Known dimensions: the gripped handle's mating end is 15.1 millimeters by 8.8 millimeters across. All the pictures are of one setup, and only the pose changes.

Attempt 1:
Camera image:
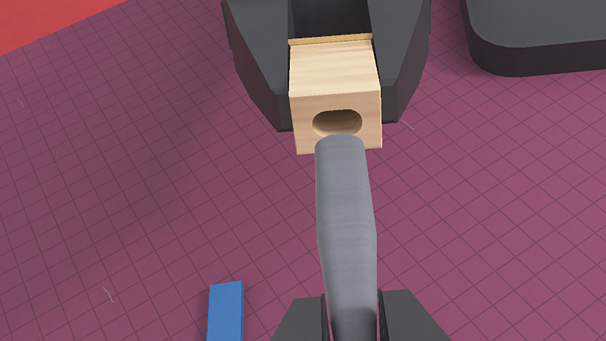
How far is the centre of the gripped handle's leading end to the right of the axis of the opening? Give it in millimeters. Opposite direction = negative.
0.0
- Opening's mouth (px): (337, 123)
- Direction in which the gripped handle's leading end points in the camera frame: [-0.06, -0.63, 0.78]

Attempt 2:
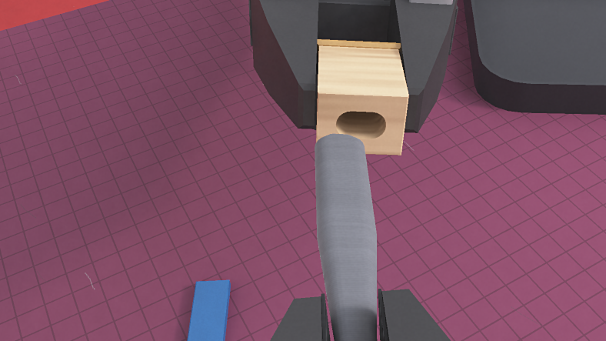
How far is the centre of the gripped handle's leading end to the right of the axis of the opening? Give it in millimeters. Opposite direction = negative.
-7.1
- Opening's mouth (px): (361, 125)
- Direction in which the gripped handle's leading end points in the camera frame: [-0.06, -0.63, 0.78]

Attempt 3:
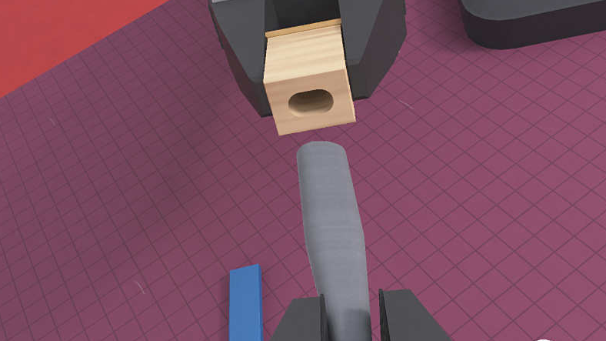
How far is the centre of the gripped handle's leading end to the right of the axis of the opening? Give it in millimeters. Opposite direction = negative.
2.6
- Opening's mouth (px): (310, 103)
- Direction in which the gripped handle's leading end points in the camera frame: [-0.13, -0.60, 0.79]

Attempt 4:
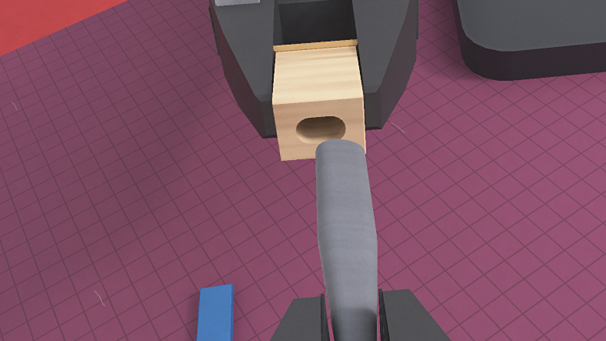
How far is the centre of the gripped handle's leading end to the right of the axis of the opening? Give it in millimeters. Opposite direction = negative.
5.6
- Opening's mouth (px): (320, 130)
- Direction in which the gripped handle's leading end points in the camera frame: [-0.06, -0.61, 0.79]

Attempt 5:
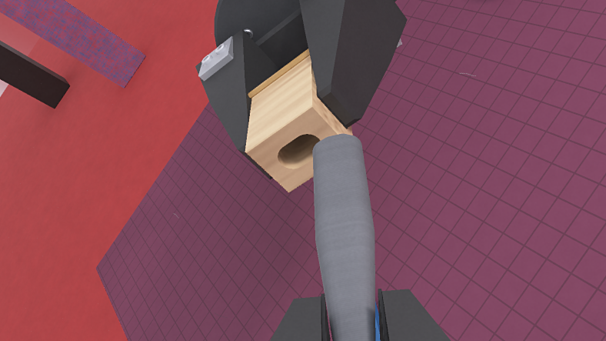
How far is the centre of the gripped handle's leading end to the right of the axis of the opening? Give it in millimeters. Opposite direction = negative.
11.7
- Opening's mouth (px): (300, 151)
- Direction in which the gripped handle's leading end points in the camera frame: [-0.07, -0.62, 0.78]

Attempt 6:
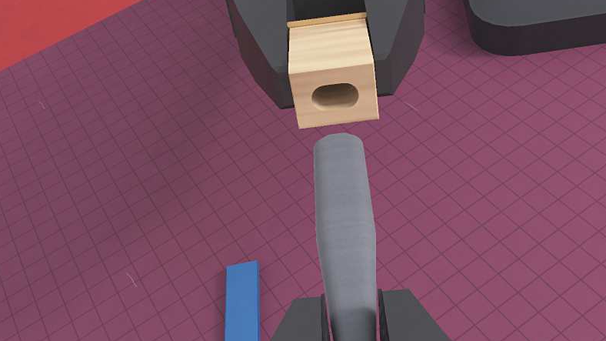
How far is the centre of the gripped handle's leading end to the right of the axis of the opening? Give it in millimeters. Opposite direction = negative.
-0.4
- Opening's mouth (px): (335, 97)
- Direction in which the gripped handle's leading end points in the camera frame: [-0.07, -0.63, 0.77]

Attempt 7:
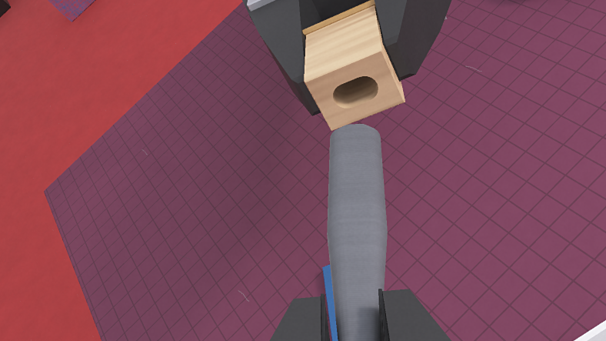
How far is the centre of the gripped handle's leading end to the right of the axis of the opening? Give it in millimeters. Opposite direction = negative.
-1.1
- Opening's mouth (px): (355, 92)
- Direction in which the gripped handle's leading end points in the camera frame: [-0.01, -0.67, 0.75]

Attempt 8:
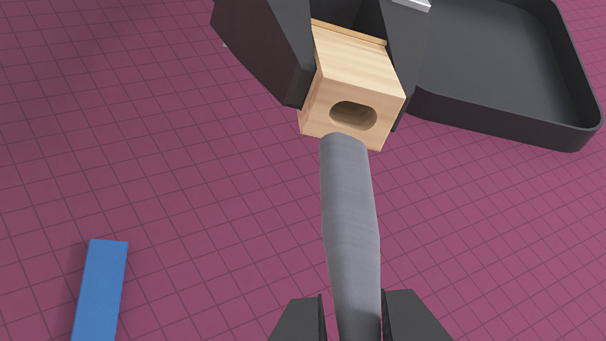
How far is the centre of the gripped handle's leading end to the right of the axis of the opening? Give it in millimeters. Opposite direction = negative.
-5.4
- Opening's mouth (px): (353, 116)
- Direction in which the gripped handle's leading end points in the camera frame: [-0.06, -0.63, 0.78]
